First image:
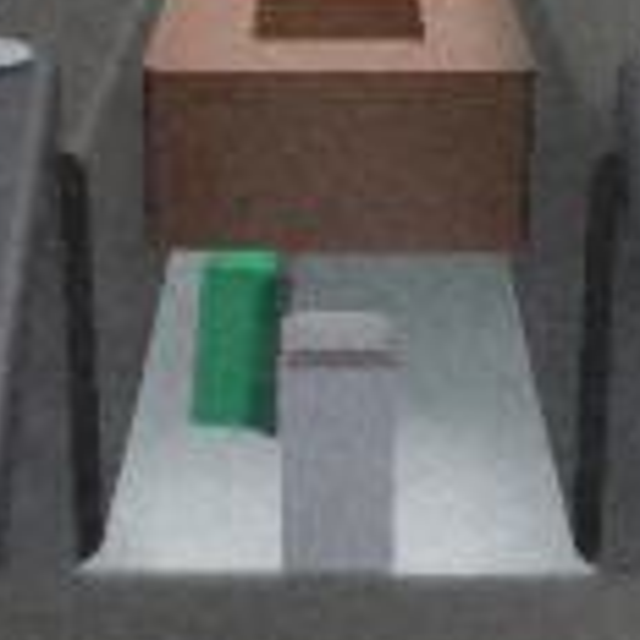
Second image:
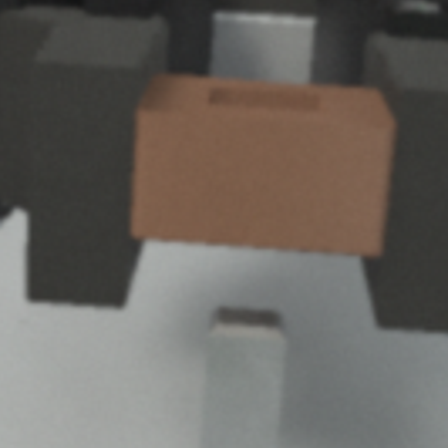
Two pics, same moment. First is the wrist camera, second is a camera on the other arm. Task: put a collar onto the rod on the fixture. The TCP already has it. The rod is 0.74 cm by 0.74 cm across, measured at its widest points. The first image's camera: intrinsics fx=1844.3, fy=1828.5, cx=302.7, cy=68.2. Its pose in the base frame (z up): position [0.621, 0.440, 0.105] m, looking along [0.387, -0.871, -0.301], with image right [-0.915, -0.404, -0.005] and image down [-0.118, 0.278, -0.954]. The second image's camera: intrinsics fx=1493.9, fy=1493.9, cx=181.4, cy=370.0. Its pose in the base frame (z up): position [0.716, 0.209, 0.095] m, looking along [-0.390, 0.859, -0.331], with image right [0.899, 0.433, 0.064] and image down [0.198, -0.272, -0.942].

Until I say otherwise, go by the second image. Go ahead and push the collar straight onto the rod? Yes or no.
Yes. It's lined up and straight, so push it straight on.
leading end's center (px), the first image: (337, 186)
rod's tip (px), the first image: (337, 331)
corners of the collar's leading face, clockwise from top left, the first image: (178, 128), (497, 129), (529, 256), (146, 254)
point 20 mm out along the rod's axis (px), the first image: (338, 40)
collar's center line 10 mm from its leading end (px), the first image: (338, 38)
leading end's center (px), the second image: (256, 219)
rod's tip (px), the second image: (248, 317)
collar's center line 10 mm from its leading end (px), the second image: (265, 114)
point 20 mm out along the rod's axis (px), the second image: (265, 112)
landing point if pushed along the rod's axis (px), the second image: (248, 319)
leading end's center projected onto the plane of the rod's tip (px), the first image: (337, 326)
